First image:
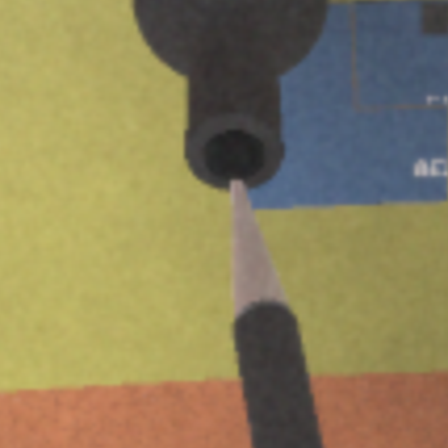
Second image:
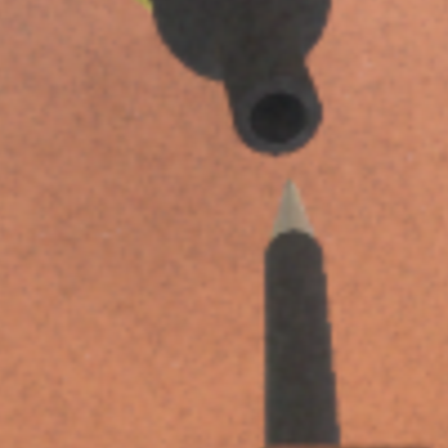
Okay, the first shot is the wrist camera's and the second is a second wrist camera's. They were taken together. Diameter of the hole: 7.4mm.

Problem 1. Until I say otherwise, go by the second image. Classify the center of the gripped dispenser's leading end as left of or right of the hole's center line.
left
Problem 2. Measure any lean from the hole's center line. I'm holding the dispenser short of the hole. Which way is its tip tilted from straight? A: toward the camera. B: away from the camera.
B
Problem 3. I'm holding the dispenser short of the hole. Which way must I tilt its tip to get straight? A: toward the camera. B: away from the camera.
A
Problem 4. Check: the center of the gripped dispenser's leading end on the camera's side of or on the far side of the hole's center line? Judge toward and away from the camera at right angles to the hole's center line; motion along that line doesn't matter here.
far side
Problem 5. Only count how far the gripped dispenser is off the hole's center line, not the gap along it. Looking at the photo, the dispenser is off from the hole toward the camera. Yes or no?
No
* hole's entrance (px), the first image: (234, 155)
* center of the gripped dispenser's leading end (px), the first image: (236, 183)
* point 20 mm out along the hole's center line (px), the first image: (236, 266)
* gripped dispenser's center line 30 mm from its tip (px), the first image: (279, 404)
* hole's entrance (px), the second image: (278, 118)
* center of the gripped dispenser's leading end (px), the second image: (289, 184)
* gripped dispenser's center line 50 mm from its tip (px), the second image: (301, 400)
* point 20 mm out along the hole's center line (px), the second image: (303, 201)
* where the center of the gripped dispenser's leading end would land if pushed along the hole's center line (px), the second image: (277, 143)
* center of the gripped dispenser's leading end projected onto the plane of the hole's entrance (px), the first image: (235, 130)
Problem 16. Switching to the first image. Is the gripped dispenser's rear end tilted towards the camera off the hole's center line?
no
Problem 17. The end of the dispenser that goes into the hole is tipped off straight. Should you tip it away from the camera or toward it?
away
